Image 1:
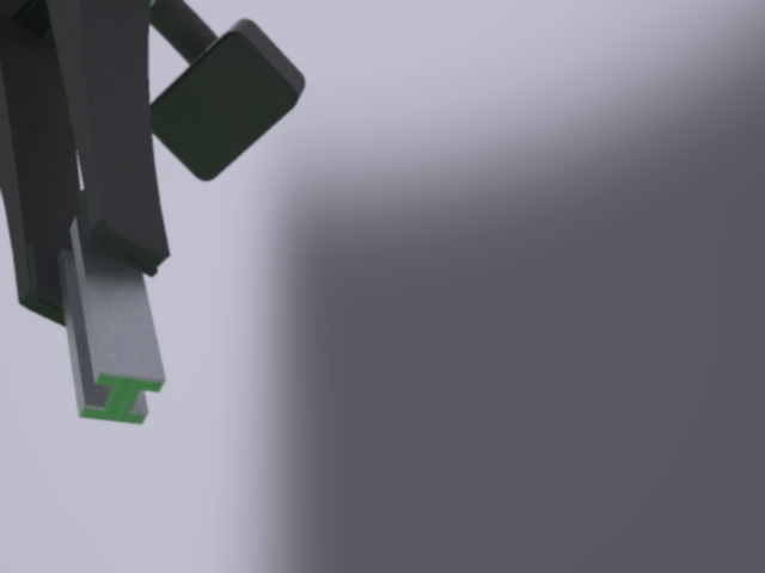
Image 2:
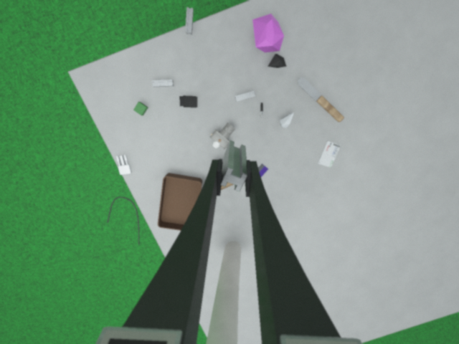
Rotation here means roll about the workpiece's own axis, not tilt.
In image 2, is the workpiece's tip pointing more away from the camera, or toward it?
Away
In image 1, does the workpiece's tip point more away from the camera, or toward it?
Toward
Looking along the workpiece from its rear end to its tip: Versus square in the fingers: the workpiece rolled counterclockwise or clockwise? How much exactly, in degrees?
19.6° clockwise
